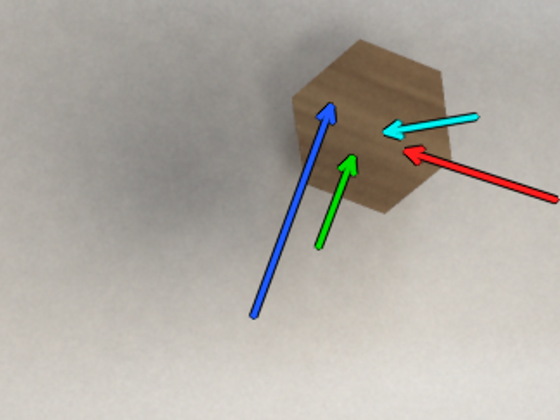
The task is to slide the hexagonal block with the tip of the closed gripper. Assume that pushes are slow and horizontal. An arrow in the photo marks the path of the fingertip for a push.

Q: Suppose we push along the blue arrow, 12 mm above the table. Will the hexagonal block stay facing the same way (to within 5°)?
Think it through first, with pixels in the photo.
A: The push goes from (253, 316) to (330, 106).
In the photo, it goes mostly up.
The center of mass is at (364, 133).
The push's line passes left of the center of mass.
Pushing up, left of the center of mass, turns it clockwise.
Answer: No
